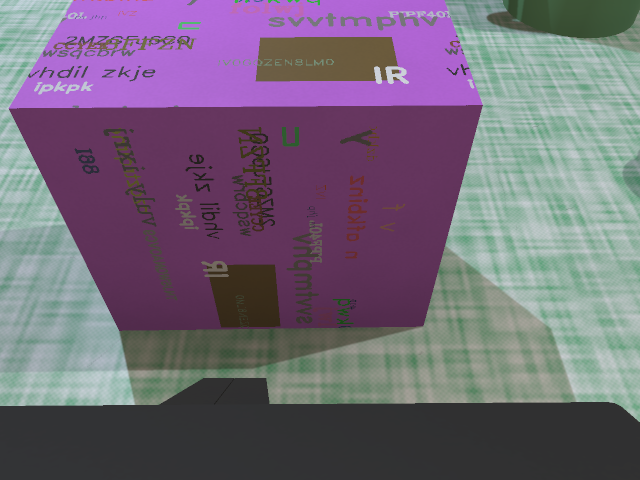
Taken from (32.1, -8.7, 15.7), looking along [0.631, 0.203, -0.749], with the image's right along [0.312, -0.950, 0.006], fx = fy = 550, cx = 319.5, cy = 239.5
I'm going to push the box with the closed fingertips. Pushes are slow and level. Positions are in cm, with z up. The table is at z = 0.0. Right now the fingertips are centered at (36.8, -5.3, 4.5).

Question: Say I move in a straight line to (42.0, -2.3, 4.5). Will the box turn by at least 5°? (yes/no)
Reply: yes

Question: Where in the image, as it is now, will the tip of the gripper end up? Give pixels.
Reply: (213, 202)

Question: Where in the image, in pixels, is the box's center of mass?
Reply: (266, 176)
